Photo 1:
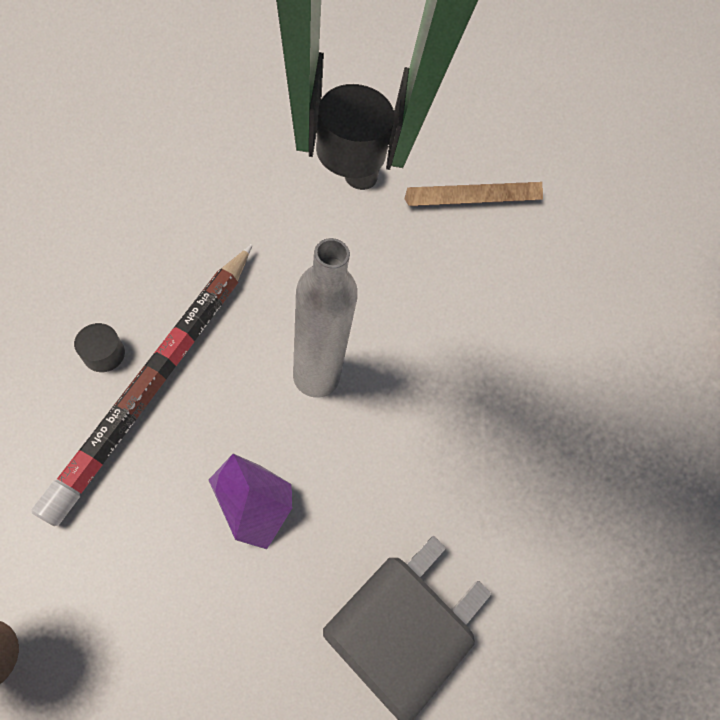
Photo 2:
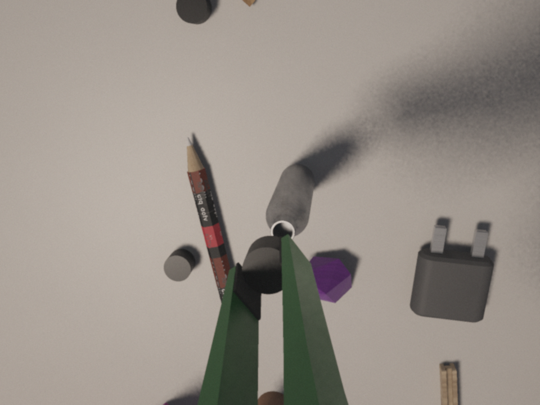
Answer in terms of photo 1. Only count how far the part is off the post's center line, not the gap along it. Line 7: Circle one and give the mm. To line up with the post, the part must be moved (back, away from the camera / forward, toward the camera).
Forward, toward the camera, 3.1 mm

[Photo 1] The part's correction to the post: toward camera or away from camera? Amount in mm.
Toward camera, 3.1 mm.

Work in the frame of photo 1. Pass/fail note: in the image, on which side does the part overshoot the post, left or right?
Right

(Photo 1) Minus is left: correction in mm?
-1.4 mm

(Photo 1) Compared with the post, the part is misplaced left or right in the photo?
Right
